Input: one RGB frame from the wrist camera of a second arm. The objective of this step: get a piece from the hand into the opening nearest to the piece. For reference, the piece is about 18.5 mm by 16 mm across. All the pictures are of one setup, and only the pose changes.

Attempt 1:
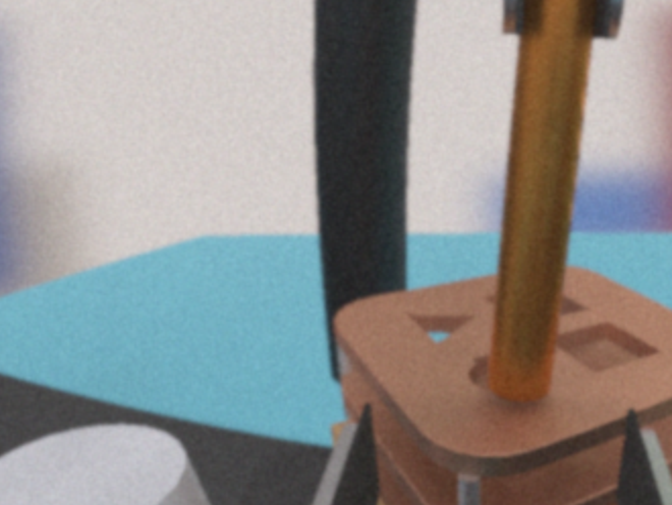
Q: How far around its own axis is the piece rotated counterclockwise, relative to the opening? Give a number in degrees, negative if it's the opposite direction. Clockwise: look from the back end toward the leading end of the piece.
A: 0.0
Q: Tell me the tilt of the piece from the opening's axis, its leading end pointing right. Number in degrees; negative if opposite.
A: -3.6
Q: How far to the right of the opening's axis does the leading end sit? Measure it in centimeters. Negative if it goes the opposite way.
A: 0.48
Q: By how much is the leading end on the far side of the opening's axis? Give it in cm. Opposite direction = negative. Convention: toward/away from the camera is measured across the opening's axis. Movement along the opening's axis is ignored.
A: -0.74
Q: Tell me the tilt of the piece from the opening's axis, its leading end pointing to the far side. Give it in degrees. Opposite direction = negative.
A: -0.6
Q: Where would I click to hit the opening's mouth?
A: [500, 374]
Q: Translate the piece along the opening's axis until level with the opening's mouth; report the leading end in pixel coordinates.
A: [518, 389]

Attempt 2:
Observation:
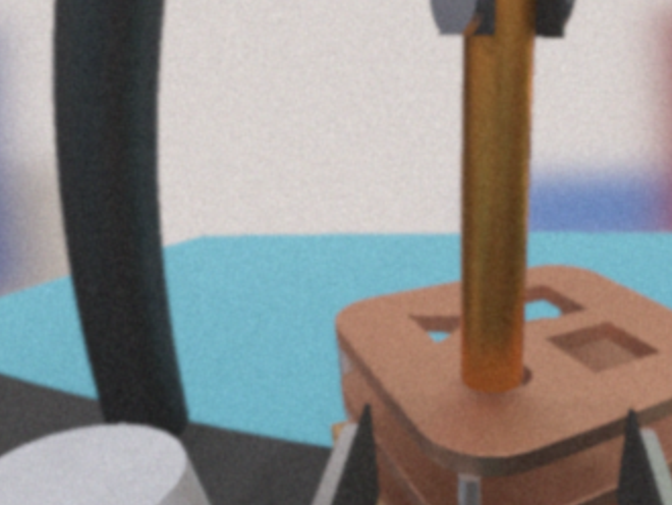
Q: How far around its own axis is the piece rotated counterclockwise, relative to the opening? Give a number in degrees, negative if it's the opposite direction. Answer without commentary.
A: 0.0
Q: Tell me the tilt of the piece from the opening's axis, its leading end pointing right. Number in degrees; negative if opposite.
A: 0.0
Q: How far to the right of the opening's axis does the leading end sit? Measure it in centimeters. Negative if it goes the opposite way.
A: -0.22
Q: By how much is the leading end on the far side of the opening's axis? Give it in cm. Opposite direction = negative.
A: -0.28
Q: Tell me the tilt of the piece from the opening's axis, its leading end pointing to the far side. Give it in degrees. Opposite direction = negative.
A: 0.0
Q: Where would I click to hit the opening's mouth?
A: [500, 374]
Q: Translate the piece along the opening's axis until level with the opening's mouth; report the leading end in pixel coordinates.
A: [491, 379]

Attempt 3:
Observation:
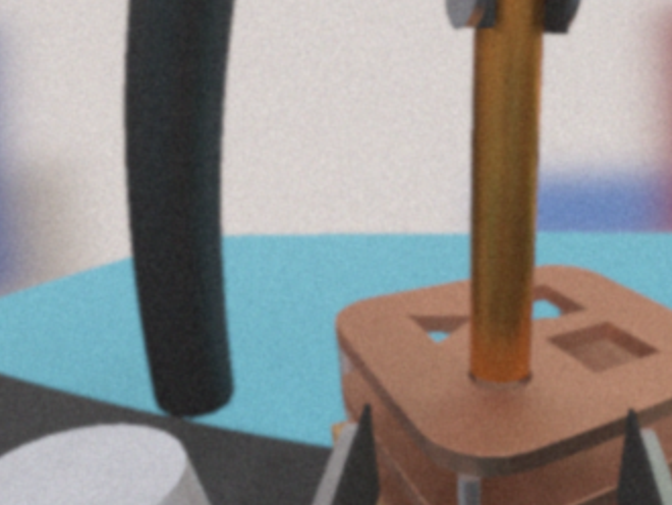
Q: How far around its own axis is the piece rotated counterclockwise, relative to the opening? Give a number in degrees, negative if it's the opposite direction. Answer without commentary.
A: 0.0
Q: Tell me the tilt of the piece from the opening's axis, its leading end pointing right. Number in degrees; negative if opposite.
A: 0.0
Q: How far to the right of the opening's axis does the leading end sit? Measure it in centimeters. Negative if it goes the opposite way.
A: -0.01
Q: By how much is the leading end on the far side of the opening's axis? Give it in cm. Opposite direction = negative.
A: 0.02
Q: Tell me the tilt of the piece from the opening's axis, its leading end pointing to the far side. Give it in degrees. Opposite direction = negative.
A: 0.0
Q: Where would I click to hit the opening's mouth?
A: [500, 374]
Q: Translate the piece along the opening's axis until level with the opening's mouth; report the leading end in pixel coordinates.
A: [499, 374]
